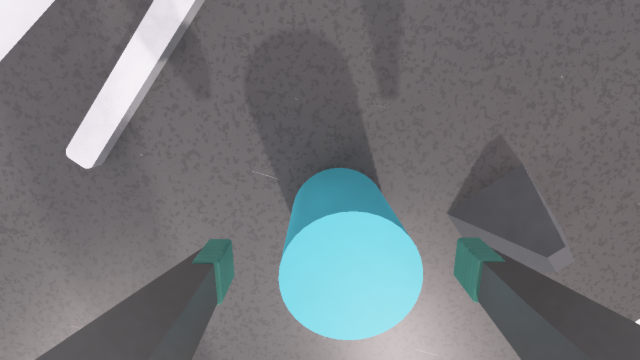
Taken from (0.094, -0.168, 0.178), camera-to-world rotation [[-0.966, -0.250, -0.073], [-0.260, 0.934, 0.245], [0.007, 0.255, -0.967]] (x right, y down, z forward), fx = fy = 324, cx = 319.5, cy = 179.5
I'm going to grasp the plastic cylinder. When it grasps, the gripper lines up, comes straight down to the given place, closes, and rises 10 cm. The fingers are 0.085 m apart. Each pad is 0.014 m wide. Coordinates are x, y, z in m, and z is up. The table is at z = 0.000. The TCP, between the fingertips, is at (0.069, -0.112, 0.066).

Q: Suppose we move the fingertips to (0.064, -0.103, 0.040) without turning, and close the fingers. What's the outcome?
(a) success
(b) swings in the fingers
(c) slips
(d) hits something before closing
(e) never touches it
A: a

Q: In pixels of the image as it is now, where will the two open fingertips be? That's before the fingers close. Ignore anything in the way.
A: (253, 250) and (434, 249)

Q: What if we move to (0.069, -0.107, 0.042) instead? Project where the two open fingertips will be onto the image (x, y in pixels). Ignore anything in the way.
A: (244, 243) and (428, 242)

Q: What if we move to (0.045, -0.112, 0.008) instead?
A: (301, 217) and (451, 216)
